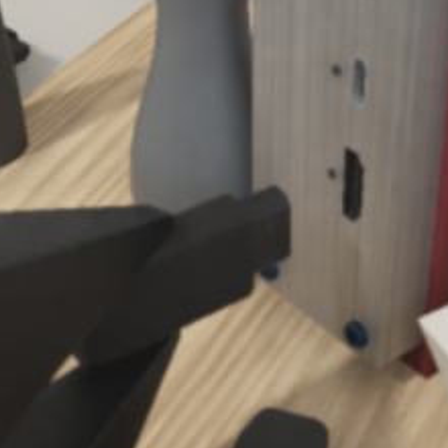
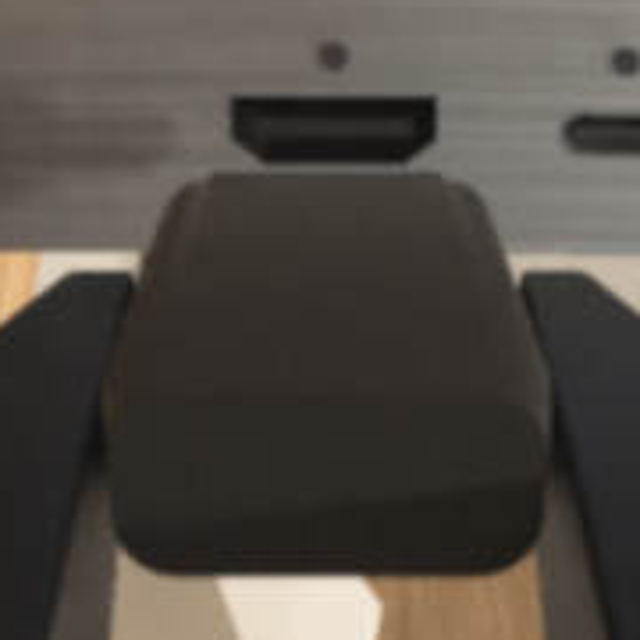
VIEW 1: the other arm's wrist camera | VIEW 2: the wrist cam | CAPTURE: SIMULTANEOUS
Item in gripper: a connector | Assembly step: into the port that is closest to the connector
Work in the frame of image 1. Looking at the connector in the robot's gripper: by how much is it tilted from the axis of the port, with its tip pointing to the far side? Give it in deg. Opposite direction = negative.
-1
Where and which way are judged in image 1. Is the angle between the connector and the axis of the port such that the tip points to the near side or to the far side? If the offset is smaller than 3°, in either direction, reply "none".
none
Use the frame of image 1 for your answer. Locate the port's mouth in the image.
(353, 186)
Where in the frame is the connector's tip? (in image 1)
(283, 225)
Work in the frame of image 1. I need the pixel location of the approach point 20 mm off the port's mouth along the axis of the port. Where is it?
(263, 229)
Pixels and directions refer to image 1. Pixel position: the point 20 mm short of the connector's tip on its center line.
(183, 270)
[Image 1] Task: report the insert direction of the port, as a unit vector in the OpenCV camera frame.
[0.72, -0.38, 0.58]
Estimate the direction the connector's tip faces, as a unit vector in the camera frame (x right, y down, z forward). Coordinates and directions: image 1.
[0.74, -0.36, 0.57]
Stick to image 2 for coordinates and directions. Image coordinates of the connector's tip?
(326, 206)
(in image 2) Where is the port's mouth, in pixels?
(333, 130)
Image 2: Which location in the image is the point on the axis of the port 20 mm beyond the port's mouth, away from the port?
(335, 214)
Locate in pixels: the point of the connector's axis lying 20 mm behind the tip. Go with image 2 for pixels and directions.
(326, 313)
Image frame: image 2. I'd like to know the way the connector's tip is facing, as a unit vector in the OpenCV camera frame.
[0.00, -0.35, 0.94]
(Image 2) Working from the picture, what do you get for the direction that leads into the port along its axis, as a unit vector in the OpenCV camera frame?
[0.00, -0.38, 0.93]
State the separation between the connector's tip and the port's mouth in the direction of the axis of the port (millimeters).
16.2 mm
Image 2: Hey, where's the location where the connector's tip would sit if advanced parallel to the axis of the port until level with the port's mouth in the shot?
(326, 139)
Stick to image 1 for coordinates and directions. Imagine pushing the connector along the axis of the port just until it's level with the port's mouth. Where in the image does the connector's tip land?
(355, 190)
